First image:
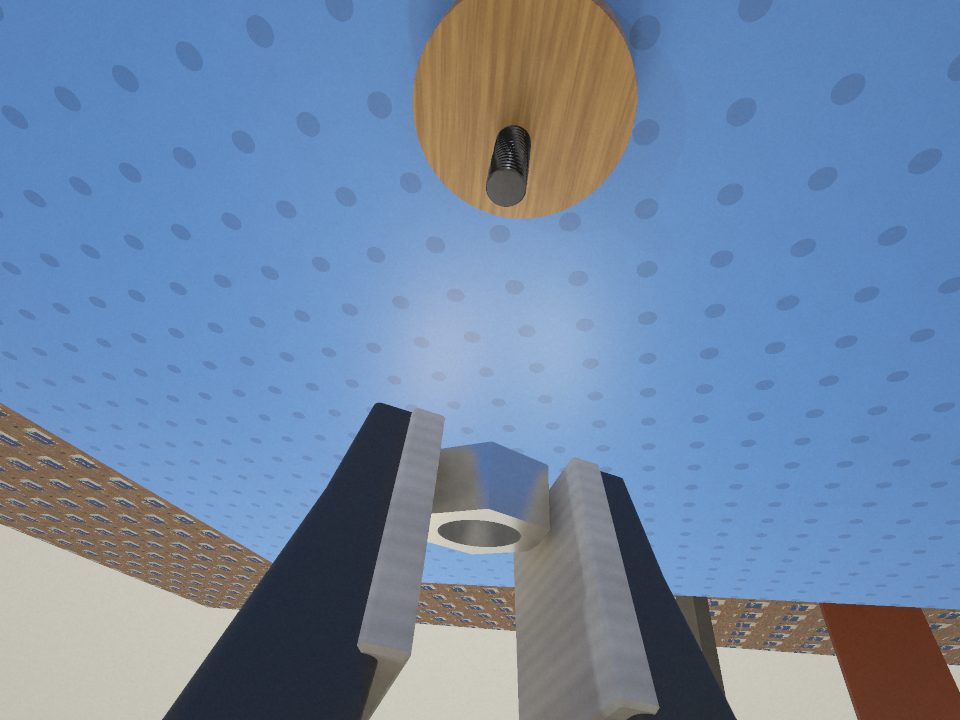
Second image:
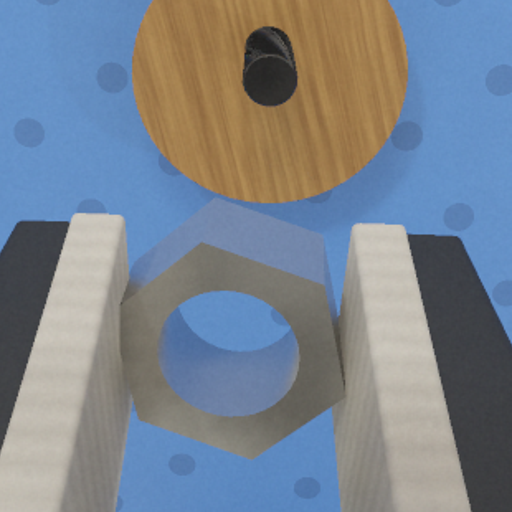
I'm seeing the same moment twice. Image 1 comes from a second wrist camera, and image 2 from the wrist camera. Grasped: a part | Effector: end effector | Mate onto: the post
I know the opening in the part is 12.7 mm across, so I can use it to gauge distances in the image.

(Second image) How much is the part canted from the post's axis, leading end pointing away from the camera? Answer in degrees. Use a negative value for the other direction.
+2

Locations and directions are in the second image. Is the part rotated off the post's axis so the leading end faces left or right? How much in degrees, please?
Right, 4°

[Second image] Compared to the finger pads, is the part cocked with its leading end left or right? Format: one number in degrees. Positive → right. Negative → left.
+4

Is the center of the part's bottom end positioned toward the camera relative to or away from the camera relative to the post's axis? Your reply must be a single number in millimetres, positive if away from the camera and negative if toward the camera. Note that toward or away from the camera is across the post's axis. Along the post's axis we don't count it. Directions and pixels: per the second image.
-2
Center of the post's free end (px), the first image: [505, 189]
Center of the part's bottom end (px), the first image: [483, 471]
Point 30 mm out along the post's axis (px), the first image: [495, 251]
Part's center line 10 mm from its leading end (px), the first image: [479, 533]
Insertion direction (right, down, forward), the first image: [0.12, -0.75, 0.65]
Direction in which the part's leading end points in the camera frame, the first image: [0.07, -0.78, 0.62]
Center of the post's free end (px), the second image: [270, 81]
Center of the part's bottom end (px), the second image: [238, 296]
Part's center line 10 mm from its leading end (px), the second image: [227, 353]
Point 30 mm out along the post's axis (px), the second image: [272, 128]
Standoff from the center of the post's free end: 87 mm
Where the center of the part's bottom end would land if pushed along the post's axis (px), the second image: [249, 73]
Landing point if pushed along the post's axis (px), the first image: [517, 199]
